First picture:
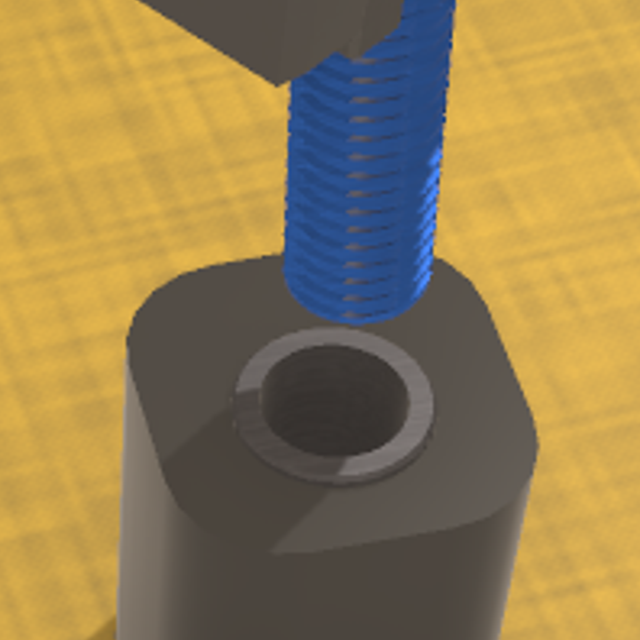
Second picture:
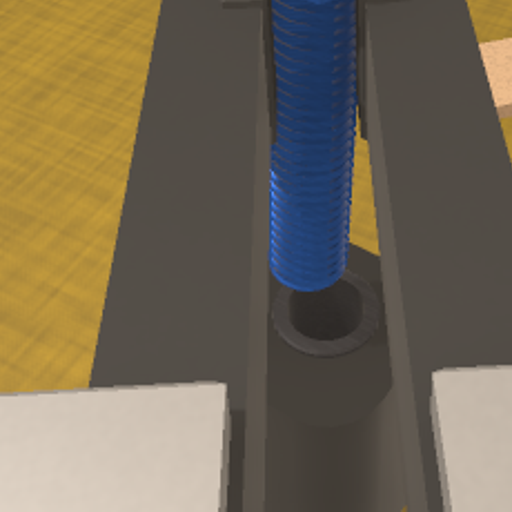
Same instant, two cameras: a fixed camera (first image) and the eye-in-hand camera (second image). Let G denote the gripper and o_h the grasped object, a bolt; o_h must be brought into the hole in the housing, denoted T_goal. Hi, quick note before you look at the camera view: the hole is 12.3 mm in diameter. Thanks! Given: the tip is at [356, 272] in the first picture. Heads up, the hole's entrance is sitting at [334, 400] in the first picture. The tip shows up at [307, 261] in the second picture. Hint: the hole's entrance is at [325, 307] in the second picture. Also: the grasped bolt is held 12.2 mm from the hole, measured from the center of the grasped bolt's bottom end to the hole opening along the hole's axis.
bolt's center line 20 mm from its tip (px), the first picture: [368, 88]
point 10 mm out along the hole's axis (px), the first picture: [344, 317]
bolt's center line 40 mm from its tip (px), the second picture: [313, 50]
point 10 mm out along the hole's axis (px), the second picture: [325, 263]
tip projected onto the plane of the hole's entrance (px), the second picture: [308, 314]
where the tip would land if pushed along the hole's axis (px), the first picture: [344, 374]
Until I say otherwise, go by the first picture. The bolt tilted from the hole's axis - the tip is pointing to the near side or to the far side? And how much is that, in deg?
far side, 1°
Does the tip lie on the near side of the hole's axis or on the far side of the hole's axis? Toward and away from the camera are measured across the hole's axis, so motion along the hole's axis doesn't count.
far side
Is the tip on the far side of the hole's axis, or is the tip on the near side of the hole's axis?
far side
